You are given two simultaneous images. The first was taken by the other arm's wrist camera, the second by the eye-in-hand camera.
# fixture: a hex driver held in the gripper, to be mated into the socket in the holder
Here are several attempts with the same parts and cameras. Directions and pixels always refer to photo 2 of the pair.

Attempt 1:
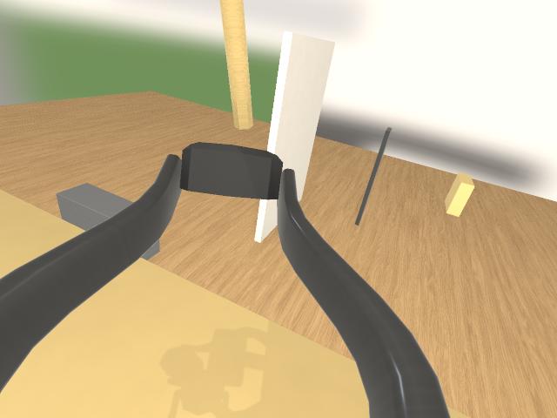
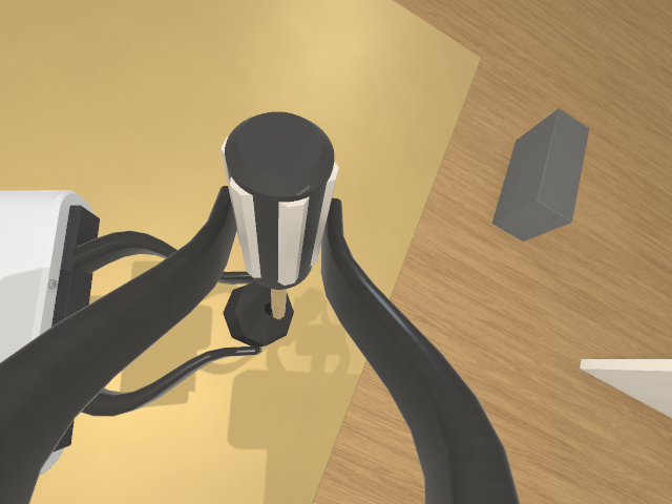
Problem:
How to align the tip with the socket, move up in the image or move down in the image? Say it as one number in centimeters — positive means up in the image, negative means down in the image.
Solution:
0.3

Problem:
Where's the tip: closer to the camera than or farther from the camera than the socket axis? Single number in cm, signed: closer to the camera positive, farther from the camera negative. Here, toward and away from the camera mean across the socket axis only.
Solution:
0.1

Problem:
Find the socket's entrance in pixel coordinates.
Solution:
[269, 309]

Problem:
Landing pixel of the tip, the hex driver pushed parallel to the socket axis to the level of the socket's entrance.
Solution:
[269, 315]

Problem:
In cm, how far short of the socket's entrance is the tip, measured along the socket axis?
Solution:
0.9 cm

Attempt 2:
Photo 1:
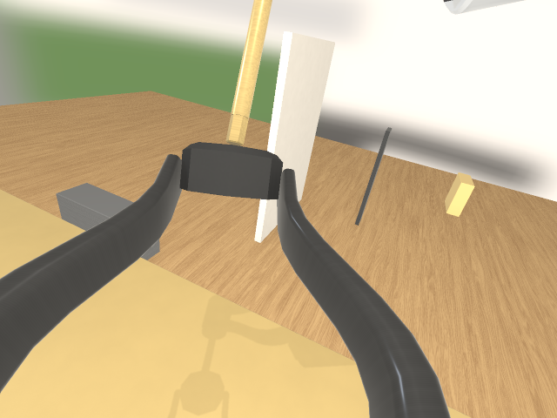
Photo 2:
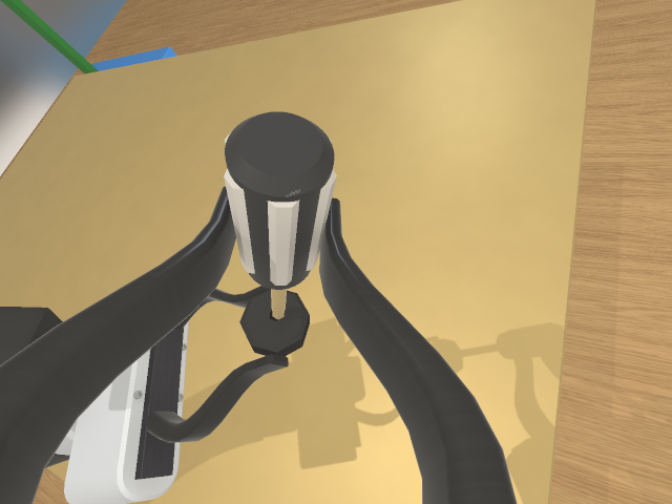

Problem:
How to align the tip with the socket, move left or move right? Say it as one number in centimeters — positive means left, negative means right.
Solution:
0.1

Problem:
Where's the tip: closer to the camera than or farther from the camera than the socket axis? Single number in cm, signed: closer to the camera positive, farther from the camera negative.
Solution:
0.1

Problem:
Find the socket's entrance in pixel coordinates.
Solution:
[275, 314]

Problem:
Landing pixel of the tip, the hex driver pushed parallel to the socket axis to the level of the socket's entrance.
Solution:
[278, 315]

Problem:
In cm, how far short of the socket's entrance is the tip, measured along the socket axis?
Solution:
0.2 cm

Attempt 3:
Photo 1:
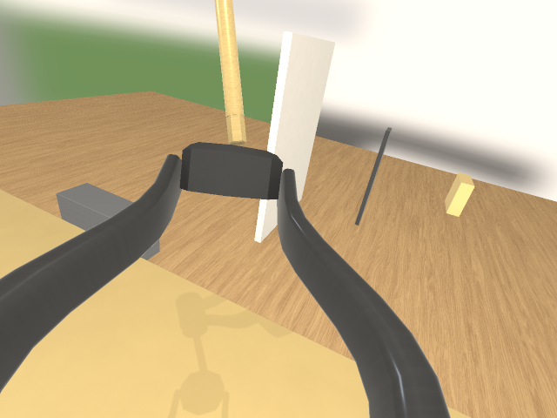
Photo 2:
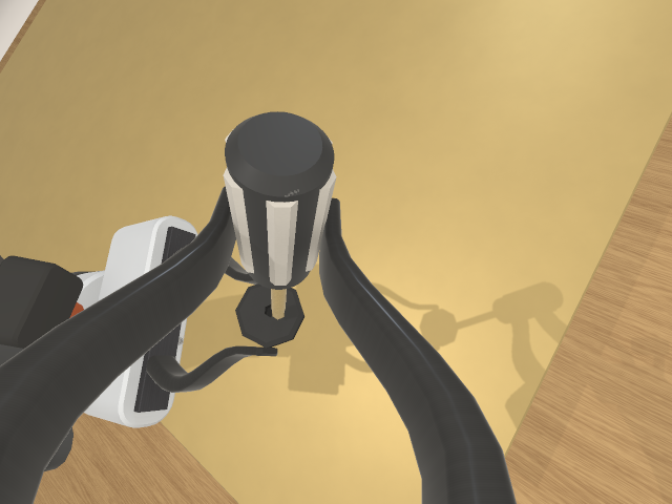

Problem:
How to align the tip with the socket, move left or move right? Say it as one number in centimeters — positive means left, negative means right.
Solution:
0.4

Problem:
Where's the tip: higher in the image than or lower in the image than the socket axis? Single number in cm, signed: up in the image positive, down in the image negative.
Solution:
-0.2

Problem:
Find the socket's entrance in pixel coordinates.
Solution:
[270, 310]

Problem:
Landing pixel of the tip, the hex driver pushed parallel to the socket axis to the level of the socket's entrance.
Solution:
[278, 314]

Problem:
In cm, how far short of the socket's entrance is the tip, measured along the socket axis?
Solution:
0.3 cm

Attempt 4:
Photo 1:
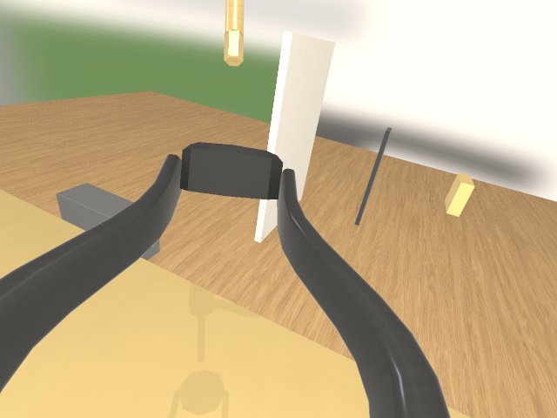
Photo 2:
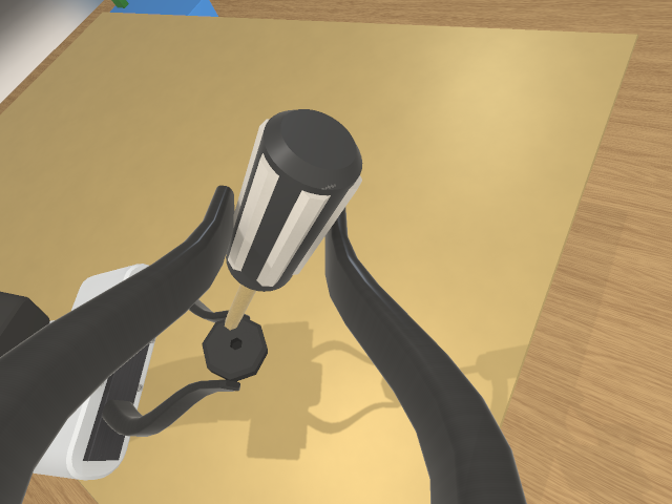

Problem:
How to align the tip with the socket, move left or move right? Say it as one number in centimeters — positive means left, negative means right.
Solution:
0.0

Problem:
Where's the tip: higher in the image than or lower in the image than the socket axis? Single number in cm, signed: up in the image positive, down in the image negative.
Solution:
0.3

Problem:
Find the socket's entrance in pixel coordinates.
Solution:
[236, 343]

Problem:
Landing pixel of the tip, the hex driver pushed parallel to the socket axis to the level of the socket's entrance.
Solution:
[236, 338]

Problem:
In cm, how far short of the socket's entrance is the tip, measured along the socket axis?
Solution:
3.1 cm
